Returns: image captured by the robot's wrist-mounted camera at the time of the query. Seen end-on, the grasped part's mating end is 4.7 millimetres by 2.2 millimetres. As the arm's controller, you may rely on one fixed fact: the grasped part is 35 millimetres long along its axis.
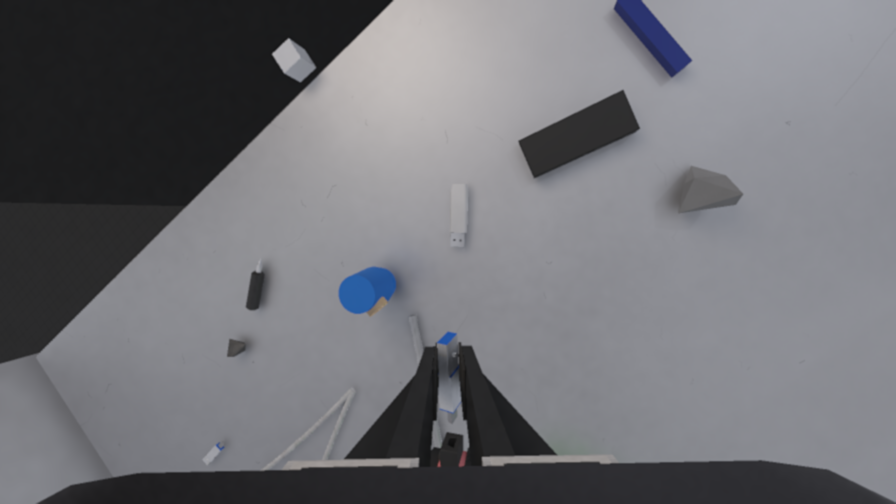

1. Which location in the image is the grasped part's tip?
(452,419)
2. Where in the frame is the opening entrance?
(451,441)
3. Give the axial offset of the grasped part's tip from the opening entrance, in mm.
11.5
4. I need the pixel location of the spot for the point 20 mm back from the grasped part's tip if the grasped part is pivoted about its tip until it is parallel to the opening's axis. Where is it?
(451,373)
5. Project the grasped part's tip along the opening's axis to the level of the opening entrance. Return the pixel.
(452,444)
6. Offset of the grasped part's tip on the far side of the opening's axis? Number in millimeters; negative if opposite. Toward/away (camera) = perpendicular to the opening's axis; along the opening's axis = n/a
-1.6
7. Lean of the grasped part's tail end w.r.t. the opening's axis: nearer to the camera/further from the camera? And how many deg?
1° nearer
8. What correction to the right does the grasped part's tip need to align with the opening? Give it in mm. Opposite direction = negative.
-0.3
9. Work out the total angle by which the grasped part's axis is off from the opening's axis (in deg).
3
